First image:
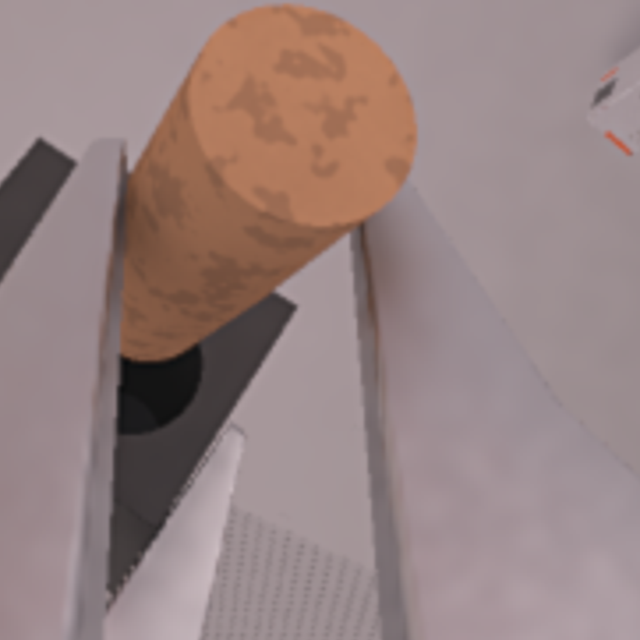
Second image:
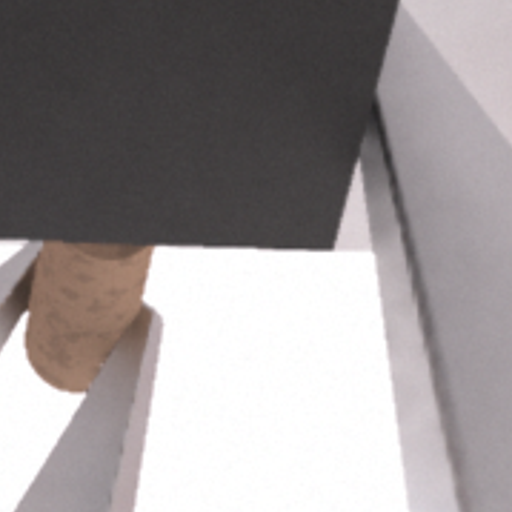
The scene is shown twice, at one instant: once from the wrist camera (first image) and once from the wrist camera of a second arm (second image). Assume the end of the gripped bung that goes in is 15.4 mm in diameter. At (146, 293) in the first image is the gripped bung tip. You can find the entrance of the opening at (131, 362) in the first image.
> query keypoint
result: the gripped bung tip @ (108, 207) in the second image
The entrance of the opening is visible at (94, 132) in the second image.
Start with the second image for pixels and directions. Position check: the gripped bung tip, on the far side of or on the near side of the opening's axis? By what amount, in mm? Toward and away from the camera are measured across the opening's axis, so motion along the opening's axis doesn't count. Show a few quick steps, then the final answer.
The second image: leading end at (108, 207), opening at (94, 132)
The first image: leading end at (146, 293), opening at (131, 362)
Let g be the gap along the axis, d the offset away from the second image's camera, and s the offset to the right in the second image
s ≈ 1.2 mm
In the second image it looks 9.1 mm out along the axis: 0.57 g - 0.82 d + 0.01 s = 9.1
In the first image it looks 6.7 mm out along the axis: 0.28 g + 0.87 d + 0.4 s = 6.7
Solving: g = 17.9 mm, d = 1.4 mm
So: 1.4 mm to the far side
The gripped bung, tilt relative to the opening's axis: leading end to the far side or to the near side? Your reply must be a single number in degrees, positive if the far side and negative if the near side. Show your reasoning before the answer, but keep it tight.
Leading end at (108, 207)
30 mm back along its center line: (84, 304)
If it were straight, that would be at (114, 319)
The difference has a component of 15.5 px to the far side
At about 6.77 px/mm, that's 15.5 / 6.77 = 2.3 mm
Its rear end leans asin(2.3 / 30) = 4° that way, so its leading end points to the near side
So: -4
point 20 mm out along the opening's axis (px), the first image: (148, 305)
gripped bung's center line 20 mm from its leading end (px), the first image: (205, 225)
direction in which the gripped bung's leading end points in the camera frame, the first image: [-0.31, 0.41, 0.86]
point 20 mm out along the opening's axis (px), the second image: (100, 227)
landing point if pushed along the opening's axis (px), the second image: (104, 121)
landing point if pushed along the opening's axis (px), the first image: (131, 345)
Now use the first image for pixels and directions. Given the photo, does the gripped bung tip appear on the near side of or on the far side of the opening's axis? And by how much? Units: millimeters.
1.8 mm to the far side
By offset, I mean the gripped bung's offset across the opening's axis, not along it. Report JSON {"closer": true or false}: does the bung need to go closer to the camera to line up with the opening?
{"closer": true}
